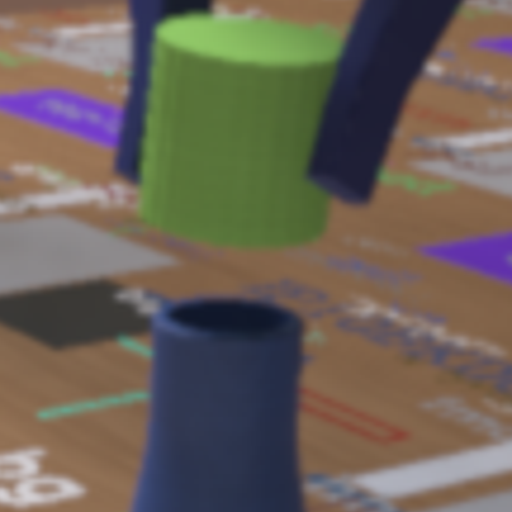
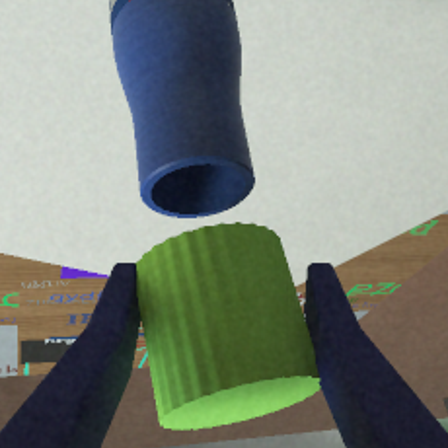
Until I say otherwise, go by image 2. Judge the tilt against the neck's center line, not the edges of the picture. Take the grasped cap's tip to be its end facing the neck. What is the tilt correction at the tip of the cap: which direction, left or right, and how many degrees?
Right, 5°
